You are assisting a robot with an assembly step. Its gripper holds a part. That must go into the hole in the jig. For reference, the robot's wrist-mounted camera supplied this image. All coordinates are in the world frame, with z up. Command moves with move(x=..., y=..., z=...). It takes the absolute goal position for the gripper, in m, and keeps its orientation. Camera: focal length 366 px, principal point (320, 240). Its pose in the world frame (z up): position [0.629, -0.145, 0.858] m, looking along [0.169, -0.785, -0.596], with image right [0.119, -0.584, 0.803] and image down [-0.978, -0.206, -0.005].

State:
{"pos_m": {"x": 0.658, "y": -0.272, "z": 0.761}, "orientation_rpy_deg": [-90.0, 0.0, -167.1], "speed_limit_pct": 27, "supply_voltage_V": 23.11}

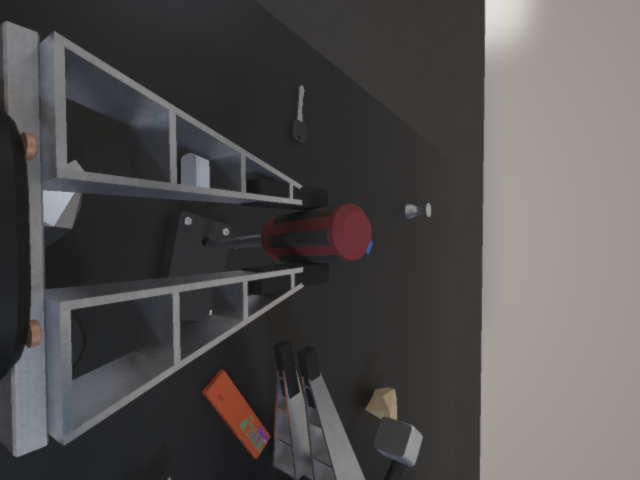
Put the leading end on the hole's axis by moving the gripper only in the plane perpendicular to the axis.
move(x=0.661, y=-0.276, z=0.761)
